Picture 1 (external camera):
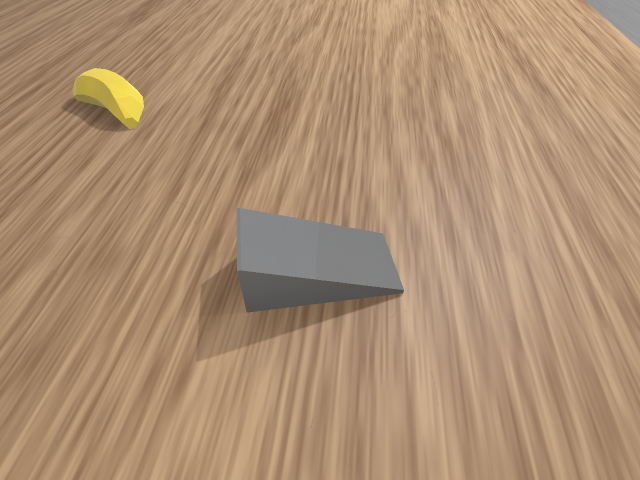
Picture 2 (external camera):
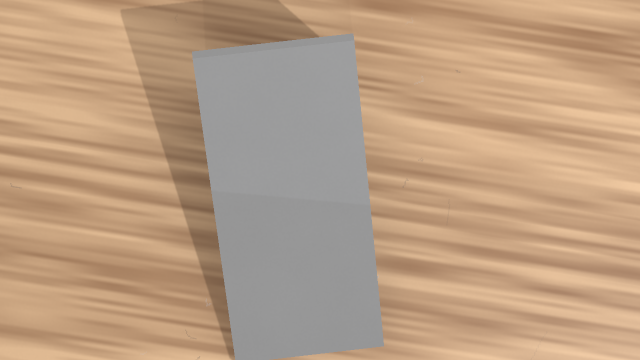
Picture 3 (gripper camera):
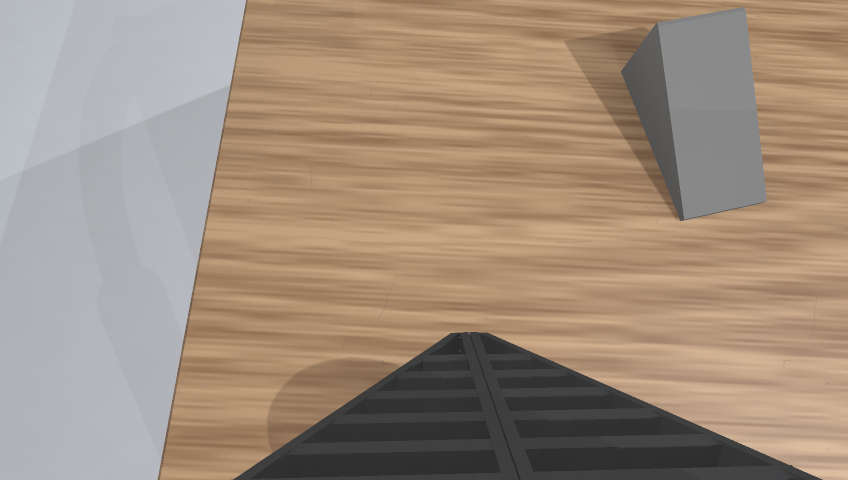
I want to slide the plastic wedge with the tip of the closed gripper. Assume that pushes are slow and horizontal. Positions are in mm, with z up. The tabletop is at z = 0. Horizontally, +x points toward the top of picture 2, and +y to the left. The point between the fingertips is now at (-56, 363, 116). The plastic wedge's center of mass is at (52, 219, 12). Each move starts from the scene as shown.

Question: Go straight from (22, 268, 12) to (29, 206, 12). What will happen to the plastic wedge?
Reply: It slides, and turns counterclockwise by about 40° (seen from above).

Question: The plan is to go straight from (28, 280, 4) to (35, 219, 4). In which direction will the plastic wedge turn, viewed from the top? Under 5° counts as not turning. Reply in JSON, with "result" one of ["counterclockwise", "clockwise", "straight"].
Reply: {"result": "counterclockwise"}

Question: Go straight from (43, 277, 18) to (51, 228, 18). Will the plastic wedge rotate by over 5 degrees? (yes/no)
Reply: no

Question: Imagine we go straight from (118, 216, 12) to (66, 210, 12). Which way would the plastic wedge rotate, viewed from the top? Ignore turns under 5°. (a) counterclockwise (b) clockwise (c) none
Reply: b

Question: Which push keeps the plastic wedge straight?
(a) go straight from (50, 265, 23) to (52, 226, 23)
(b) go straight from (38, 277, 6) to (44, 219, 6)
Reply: (a)
